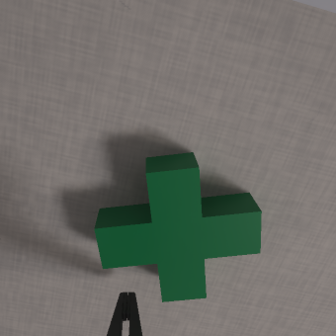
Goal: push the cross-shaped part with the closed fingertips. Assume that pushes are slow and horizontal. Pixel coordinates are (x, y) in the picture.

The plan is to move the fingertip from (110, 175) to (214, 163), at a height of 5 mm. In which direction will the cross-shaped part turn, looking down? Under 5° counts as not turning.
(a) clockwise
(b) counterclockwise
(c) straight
a
